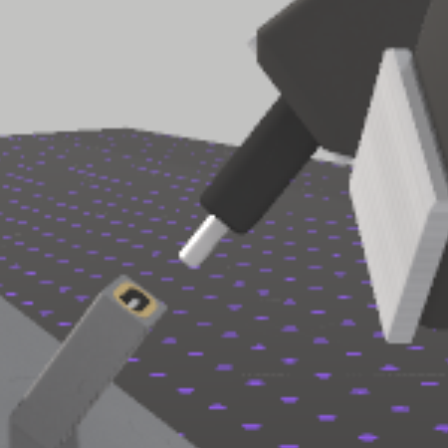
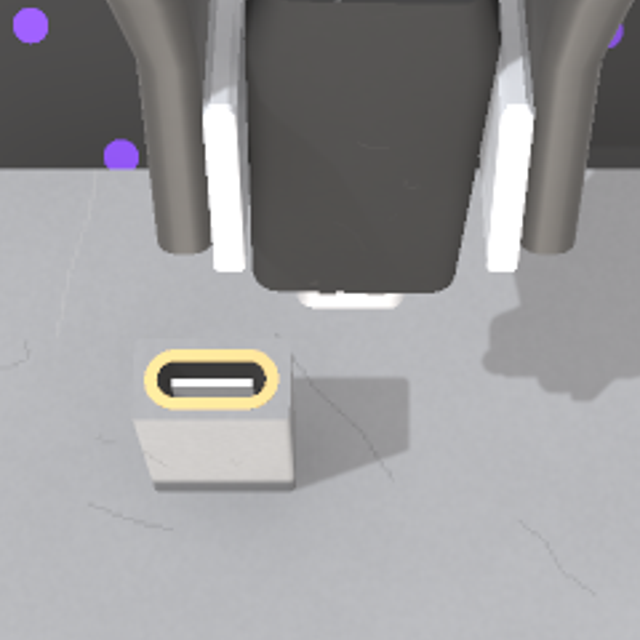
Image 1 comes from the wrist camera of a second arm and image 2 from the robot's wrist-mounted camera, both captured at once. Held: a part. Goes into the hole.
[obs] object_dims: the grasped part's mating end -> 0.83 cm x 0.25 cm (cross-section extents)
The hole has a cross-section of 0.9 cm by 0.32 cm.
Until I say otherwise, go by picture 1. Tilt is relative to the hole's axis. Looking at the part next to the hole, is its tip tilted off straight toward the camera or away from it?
Its tip is tilted off away from the camera.
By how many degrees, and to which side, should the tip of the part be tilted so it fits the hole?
2° to the right
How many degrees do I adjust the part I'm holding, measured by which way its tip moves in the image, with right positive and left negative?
2°
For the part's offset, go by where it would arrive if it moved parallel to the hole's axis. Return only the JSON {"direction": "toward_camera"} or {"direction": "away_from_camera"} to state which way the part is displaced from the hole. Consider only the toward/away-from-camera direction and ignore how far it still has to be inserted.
{"direction": "toward_camera"}
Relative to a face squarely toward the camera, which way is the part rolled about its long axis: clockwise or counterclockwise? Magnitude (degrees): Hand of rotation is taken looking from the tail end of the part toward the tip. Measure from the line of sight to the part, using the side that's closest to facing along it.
Clockwise, 2°
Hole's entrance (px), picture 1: [135, 299]
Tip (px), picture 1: [191, 257]
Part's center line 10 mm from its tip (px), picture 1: [245, 189]
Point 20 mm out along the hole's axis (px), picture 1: [231, 170]
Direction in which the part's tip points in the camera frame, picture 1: [-0.55, 0.75, 0.37]
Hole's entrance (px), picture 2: [211, 379]
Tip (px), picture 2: [350, 294]
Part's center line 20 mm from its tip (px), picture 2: [360, 172]
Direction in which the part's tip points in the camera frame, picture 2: [-0.03, 0.45, 0.89]
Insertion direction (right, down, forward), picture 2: [0.00, 0.42, 0.91]
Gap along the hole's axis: 11.3 mm
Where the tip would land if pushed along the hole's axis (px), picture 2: [349, 346]
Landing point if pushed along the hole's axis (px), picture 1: [134, 332]
